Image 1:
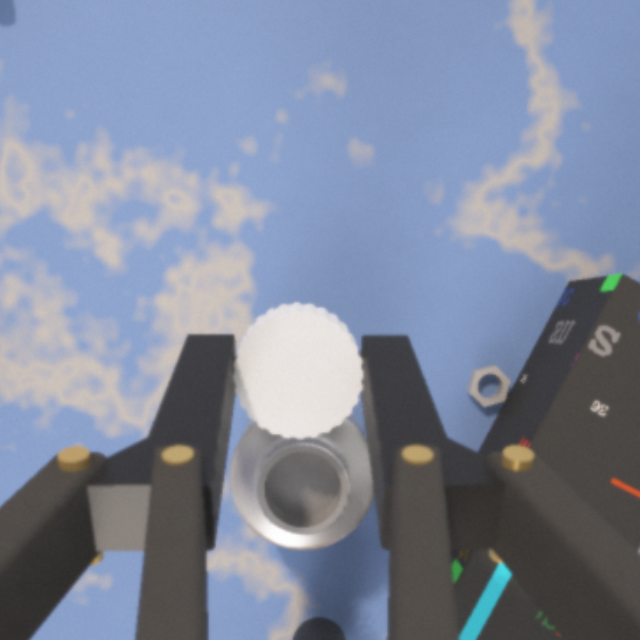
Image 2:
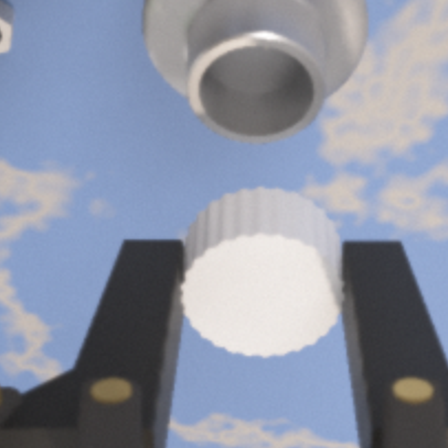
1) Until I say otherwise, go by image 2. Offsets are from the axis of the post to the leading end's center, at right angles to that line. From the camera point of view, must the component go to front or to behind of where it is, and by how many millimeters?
To front, 28 mm
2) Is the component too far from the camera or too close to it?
Too far from the camera, by 28 mm.
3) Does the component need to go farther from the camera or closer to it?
Closer to the camera, by 28 mm.
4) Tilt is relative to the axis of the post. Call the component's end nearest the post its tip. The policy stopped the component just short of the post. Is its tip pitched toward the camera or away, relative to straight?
Its tip is pitched away from the camera.
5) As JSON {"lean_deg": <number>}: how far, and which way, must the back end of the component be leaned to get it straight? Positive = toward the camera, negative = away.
{"lean_deg": -9}
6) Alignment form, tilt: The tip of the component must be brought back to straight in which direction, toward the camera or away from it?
The tip must be brought back 9° toward the camera.
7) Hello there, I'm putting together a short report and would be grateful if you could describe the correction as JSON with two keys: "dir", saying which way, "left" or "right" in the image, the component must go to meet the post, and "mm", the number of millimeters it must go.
{"dir": "left", "mm": 1}
